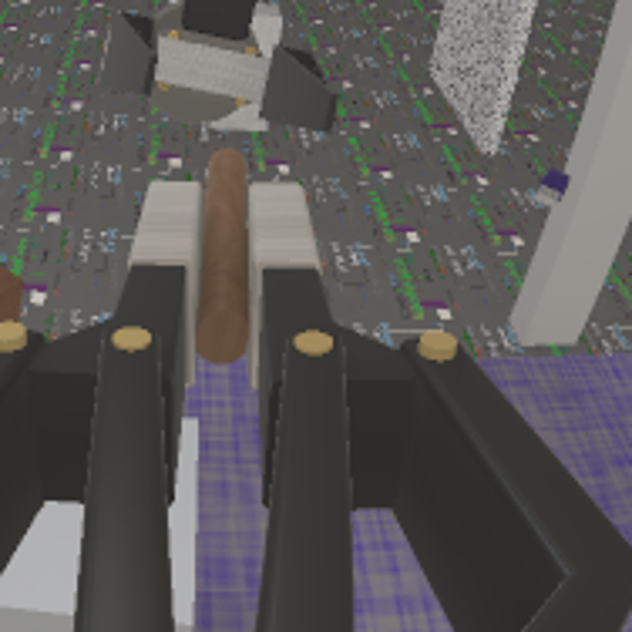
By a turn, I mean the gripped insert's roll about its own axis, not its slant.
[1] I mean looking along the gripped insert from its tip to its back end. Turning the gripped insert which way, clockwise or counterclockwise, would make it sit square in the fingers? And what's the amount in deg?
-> 8.3 degrees clockwise
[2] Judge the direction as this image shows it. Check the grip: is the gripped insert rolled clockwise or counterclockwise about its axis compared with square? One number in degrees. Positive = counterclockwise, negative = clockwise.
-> -8.3
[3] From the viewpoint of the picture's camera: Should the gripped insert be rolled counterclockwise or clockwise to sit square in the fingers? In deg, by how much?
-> 8.3 degrees counterclockwise
